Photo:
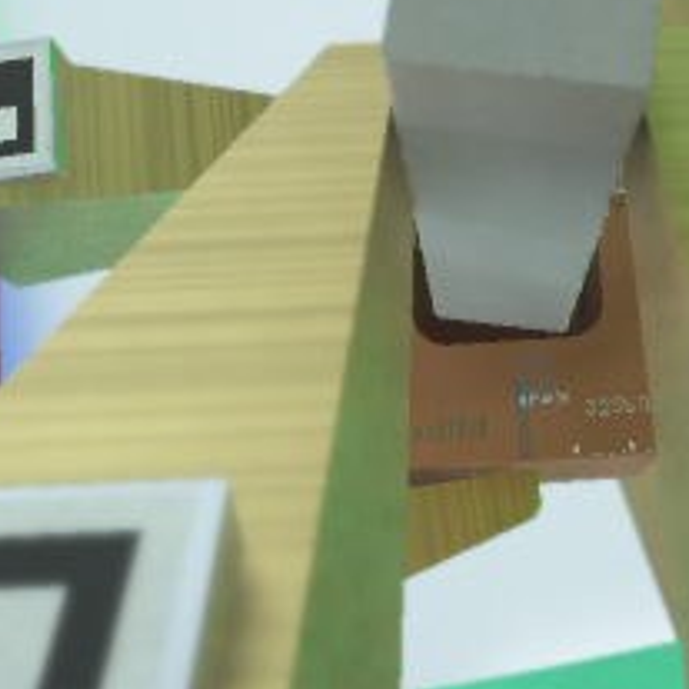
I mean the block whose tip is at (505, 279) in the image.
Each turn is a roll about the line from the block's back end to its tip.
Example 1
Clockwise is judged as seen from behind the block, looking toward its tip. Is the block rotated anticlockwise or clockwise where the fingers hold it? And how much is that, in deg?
clockwise, 9°
